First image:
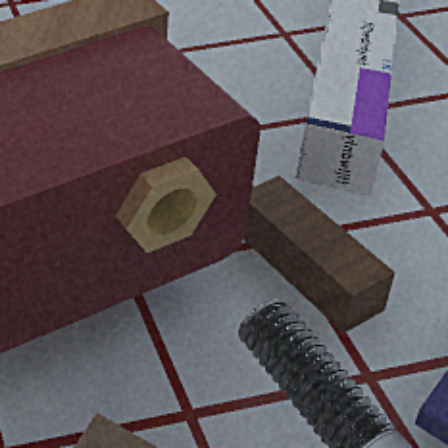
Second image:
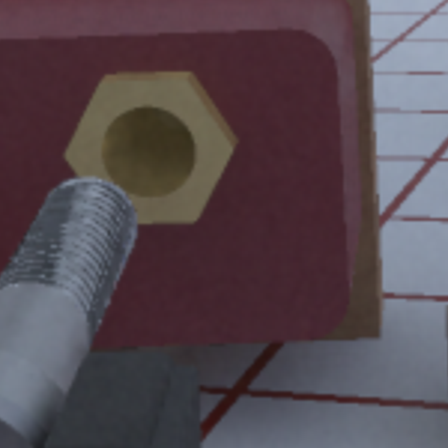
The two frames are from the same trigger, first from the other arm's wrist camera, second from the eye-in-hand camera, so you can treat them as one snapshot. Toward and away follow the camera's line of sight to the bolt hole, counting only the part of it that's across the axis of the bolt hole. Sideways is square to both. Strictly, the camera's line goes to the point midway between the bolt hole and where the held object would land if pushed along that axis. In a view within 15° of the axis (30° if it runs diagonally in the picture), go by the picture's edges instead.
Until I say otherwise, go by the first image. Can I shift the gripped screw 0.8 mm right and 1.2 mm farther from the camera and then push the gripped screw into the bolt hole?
Not yet. Swing the gripped screw's rear end 4° closer to the camera, pivoting on its tip. Then make that move, and slide it straight in.
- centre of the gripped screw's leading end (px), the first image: (261, 318)
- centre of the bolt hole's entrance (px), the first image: (172, 211)
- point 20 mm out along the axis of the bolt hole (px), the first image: (227, 274)
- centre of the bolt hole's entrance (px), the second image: (148, 152)
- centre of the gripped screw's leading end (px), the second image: (90, 221)
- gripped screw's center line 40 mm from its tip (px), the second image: (8, 379)
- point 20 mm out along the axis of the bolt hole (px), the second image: (121, 194)
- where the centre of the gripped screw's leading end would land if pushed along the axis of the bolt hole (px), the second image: (138, 148)
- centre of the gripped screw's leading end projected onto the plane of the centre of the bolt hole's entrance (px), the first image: (167, 212)
